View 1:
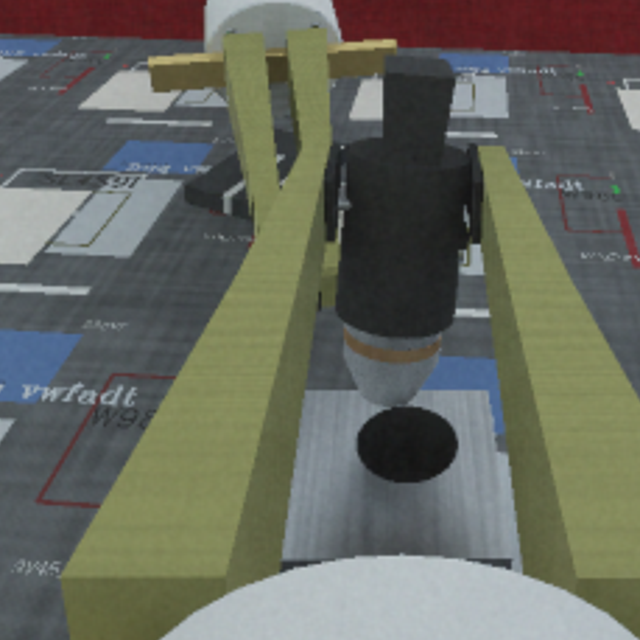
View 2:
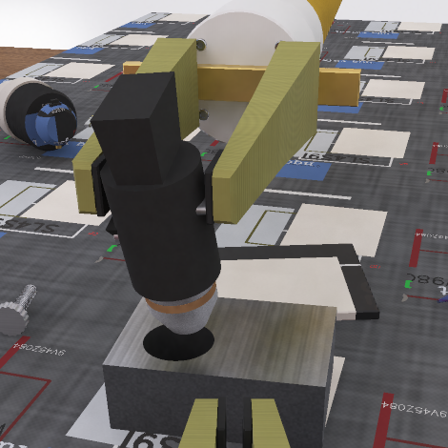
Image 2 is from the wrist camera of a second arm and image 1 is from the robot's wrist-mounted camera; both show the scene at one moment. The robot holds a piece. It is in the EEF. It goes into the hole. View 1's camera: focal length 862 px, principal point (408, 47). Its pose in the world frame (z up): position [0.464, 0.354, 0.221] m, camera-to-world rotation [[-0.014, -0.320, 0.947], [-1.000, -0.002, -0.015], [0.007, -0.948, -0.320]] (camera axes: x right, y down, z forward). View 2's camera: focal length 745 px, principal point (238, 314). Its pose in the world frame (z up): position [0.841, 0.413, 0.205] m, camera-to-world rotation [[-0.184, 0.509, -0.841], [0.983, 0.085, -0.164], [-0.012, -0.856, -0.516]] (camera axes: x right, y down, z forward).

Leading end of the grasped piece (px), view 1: (387, 391)
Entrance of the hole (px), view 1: (407, 442)
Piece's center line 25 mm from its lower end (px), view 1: (396, 293)
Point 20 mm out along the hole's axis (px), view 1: (407, 374)
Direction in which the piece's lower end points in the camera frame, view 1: [-0.09, 0.99, 0.13]
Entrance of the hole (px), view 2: (178, 340)
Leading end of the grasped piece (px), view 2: (187, 320)
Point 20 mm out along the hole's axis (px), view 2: (175, 290)
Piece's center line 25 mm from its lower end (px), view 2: (173, 261)
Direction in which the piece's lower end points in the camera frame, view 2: [0.13, 0.75, 0.65]
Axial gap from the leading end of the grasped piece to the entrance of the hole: 11 mm
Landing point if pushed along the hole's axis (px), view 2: (189, 348)
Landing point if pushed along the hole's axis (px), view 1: (387, 429)
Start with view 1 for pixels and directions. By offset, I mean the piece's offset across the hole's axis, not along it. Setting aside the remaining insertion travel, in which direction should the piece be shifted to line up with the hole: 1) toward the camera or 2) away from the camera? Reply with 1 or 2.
1
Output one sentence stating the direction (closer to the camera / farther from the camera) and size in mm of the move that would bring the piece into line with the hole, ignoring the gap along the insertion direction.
Move it 4 mm closer to the camera.
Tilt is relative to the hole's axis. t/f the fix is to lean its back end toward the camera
true
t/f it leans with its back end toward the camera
false
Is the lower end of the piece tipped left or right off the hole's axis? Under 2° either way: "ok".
Left
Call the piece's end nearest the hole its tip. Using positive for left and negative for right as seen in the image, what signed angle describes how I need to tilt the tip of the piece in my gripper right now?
-5°
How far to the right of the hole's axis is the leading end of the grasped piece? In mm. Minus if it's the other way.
-5
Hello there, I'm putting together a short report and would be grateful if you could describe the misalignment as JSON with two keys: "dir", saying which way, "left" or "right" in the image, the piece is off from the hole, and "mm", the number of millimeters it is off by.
{"dir": "left", "mm": 5}
